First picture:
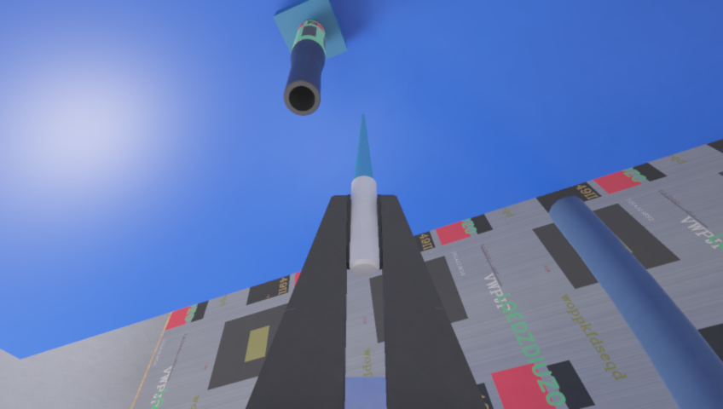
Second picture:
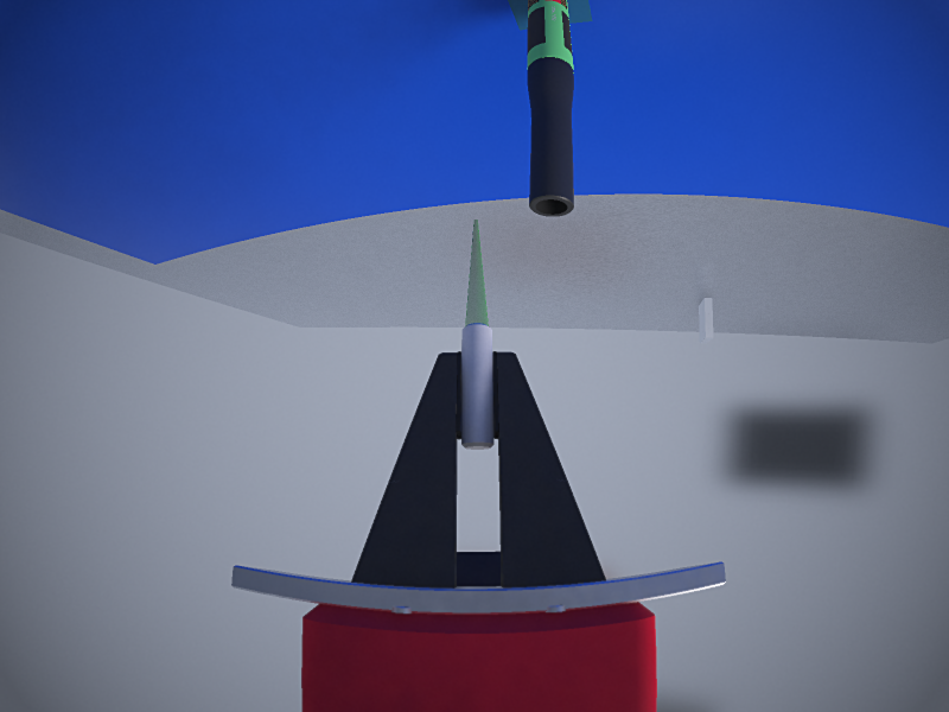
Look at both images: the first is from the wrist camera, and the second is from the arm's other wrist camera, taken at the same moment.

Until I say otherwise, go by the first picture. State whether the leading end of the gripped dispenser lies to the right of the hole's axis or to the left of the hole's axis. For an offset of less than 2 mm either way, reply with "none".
Right
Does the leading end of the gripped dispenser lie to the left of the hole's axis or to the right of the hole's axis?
Right
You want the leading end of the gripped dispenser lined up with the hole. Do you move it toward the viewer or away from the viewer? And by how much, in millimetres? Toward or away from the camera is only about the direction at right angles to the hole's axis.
Toward, 4.4 mm
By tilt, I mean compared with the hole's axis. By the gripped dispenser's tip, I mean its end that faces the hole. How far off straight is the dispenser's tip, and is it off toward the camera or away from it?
13°, toward the camera
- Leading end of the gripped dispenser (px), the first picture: [363, 115]
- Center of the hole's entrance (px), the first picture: [302, 98]
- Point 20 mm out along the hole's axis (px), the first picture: [299, 116]
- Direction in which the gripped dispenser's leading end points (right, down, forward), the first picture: [0.00, -0.76, 0.65]
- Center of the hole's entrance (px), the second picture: [551, 207]
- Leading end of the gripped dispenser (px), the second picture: [475, 220]
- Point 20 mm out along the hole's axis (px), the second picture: [550, 256]
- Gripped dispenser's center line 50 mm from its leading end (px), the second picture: [477, 353]
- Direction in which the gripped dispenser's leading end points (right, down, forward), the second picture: [-0.01, -0.94, 0.35]
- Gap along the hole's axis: 10.7 mm
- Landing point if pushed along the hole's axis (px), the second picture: [478, 194]
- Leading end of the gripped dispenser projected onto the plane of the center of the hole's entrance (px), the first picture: [361, 106]
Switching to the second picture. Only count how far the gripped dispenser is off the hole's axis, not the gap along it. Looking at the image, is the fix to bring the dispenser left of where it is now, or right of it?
The fix is to bring it right.
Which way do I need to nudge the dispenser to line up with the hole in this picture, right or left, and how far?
Right, 27.1 mm
